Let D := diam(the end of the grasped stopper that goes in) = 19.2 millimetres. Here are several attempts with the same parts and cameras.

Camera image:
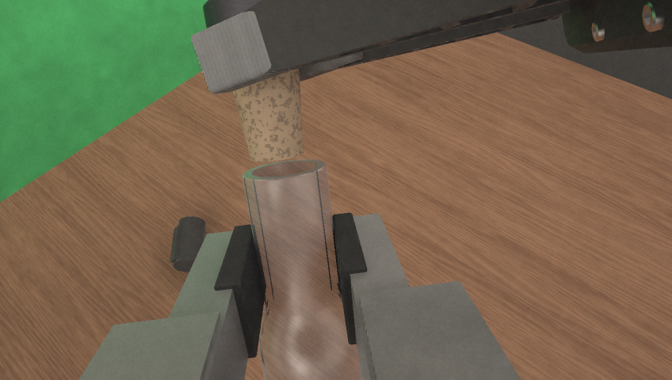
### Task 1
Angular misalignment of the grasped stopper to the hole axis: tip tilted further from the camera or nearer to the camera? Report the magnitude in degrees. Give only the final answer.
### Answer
0.0 degrees
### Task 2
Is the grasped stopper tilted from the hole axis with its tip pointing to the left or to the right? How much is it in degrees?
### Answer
0.0 degrees
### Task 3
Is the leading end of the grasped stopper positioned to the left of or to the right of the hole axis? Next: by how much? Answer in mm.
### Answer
1.6 mm left
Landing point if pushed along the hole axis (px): (279, 168)
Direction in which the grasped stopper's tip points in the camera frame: [0.11, 0.96, 0.27]

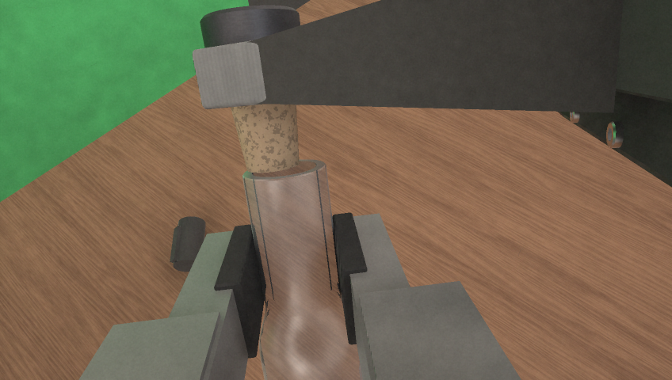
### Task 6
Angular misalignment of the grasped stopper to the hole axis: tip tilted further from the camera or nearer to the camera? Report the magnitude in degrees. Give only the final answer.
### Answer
0.0 degrees
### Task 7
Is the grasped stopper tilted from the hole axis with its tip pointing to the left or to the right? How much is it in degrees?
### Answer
0.0 degrees
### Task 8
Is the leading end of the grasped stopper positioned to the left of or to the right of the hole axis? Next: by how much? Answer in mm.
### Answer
3.2 mm left
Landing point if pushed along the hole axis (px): (273, 168)
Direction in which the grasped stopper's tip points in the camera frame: [0.11, 0.96, 0.27]
